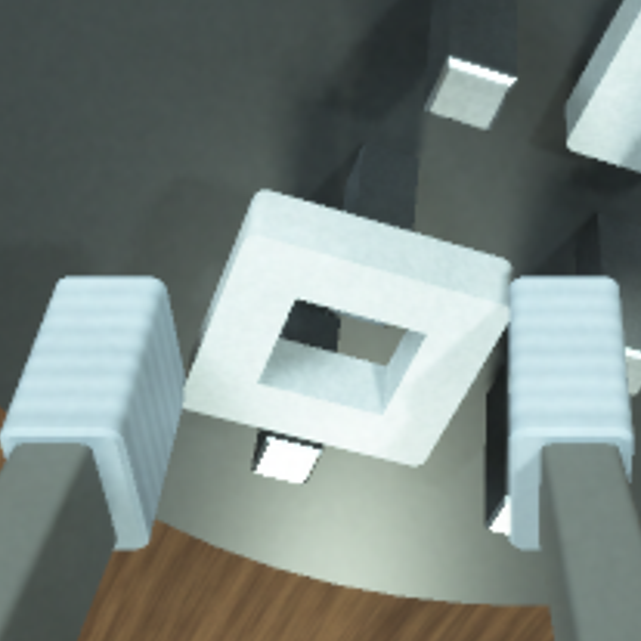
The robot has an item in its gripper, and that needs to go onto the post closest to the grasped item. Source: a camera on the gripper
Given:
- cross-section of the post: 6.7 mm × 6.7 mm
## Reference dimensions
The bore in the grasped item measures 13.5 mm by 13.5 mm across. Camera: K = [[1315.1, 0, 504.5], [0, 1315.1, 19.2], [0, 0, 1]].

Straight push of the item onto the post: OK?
Yes. It's lined up and straight, so push it straight on.
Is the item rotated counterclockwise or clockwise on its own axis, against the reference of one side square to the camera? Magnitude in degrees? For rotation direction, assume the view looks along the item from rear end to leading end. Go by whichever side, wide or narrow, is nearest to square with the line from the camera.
clockwise, 13°
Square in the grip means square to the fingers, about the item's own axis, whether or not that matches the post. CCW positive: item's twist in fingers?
-22°
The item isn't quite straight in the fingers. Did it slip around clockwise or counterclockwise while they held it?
It slipped around clockwise, 22 degrees.
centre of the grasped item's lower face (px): [347, 310]
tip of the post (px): [367, 302]
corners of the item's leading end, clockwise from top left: [257, 184], [516, 260], [424, 418], [188, 357]
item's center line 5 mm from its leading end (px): [342, 348]
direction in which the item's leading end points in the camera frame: [0.00, -0.58, 0.82]
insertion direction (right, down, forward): [0.00, -0.58, 0.82]
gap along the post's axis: 0.2 mm
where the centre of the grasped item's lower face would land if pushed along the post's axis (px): [347, 309]
